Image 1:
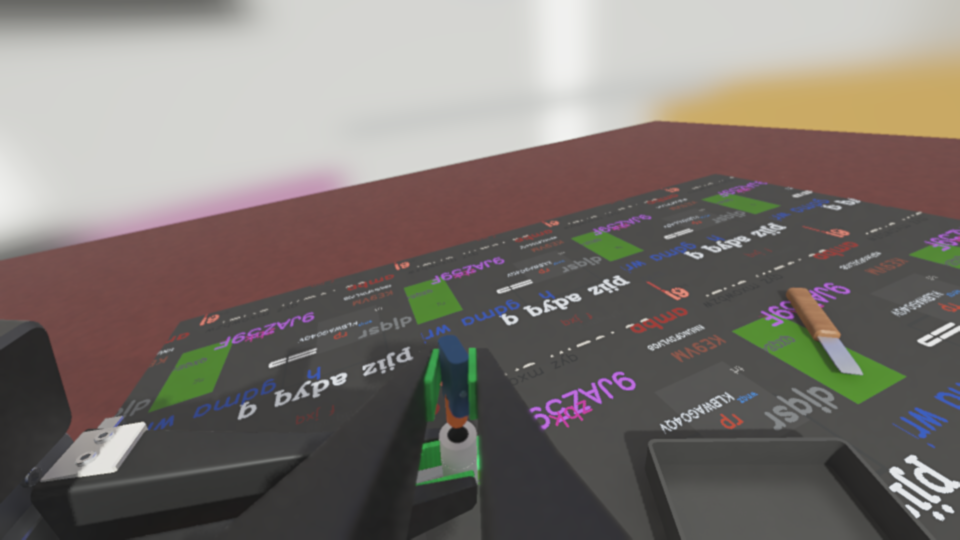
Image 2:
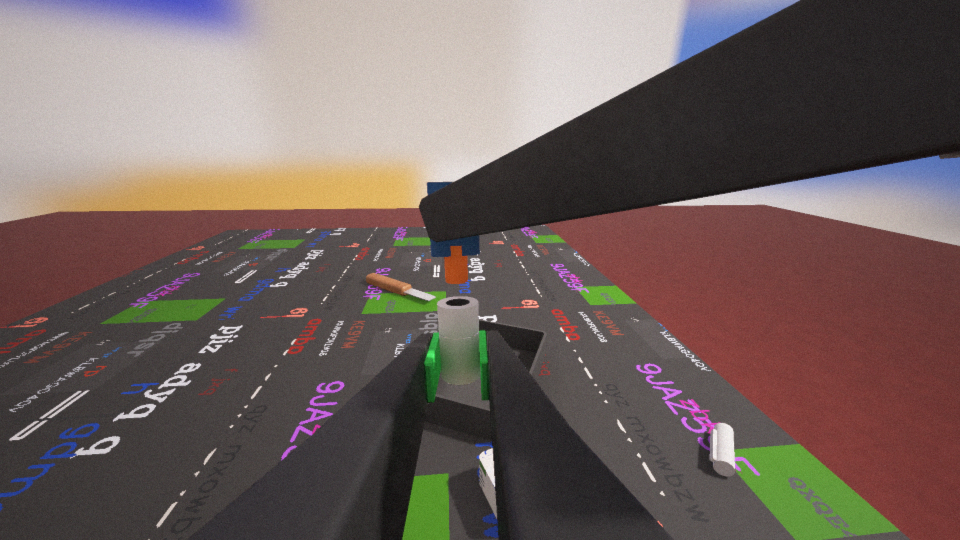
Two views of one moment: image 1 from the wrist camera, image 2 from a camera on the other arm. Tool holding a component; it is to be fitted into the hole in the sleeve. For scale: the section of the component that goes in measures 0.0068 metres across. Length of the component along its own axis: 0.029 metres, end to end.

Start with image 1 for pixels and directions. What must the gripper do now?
It's lined up and straight, so slide it straight in.
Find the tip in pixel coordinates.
(457,419)
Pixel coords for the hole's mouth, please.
(457,434)
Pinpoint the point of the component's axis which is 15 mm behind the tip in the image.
(455,384)
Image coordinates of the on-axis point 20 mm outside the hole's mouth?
(455,388)
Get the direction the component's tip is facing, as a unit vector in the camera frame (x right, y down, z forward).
[0.01, 0.90, 0.43]
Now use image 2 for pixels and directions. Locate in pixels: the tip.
(456,281)
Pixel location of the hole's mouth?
(457,302)
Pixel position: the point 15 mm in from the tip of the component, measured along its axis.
(454,231)
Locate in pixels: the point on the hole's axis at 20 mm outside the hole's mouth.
(454,236)
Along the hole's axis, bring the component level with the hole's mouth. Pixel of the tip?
(457,302)
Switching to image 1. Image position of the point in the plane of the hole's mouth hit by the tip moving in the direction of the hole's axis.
(457,434)
